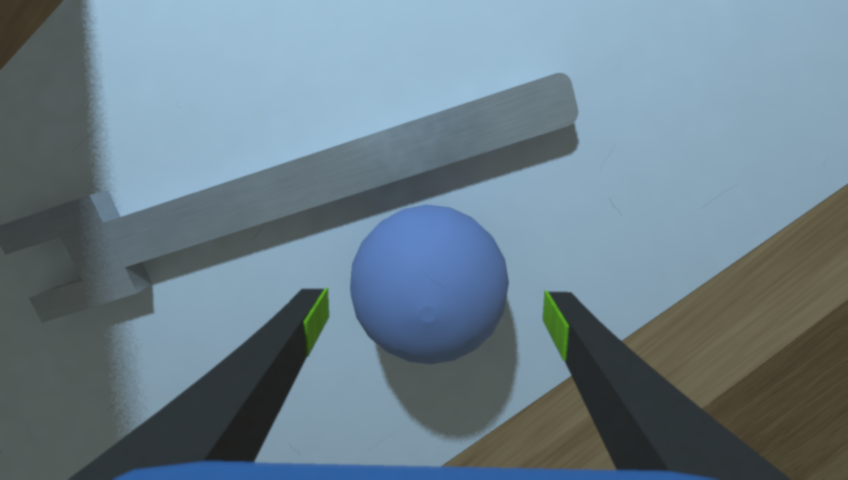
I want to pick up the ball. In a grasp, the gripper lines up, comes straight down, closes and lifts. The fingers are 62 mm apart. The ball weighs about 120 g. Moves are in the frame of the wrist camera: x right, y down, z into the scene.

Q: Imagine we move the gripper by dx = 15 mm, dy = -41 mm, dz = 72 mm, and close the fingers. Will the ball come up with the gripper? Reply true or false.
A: false

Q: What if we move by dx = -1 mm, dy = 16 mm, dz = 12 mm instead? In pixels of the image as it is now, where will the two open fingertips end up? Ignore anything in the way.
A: (332, 346) and (530, 349)

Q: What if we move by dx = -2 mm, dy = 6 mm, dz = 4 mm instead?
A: (325, 322) and (533, 325)

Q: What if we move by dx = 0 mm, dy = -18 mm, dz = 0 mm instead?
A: (329, 240) and (543, 242)

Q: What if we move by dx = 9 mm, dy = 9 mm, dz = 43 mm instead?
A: (374, 312) and (538, 315)

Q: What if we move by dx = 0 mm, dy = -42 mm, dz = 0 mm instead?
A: (329, 157) and (543, 159)

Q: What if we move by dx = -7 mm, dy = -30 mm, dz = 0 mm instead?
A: (303, 199) and (517, 200)

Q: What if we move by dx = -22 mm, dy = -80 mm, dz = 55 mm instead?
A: (300, 85) and (455, 85)

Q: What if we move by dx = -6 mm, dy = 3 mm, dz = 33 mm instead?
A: (330, 298) and (504, 300)
